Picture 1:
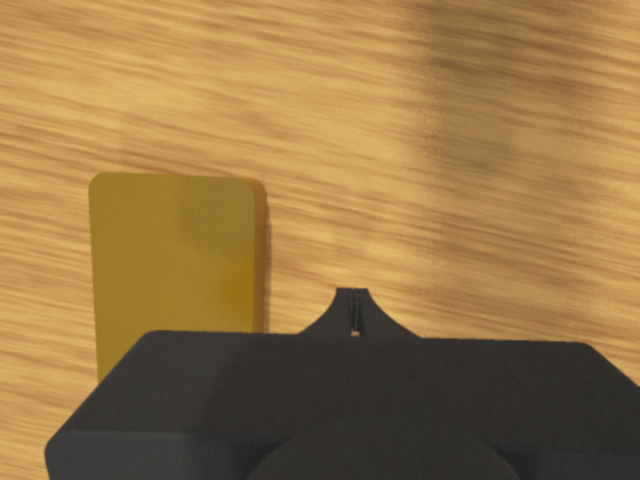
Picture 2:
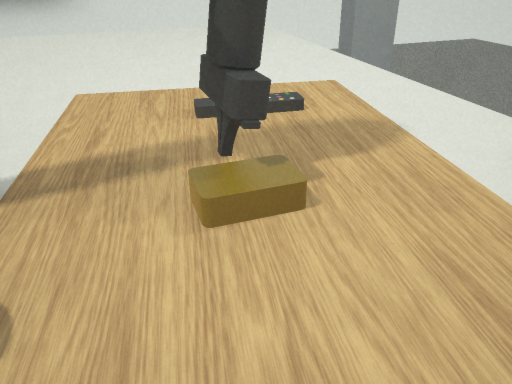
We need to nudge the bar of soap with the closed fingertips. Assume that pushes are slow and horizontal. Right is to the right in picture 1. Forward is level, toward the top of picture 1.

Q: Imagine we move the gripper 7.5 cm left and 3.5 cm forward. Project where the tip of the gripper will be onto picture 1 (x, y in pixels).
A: (153, 210)

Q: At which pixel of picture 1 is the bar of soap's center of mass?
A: (186, 290)

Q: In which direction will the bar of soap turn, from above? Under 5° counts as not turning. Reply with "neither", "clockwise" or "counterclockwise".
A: counterclockwise
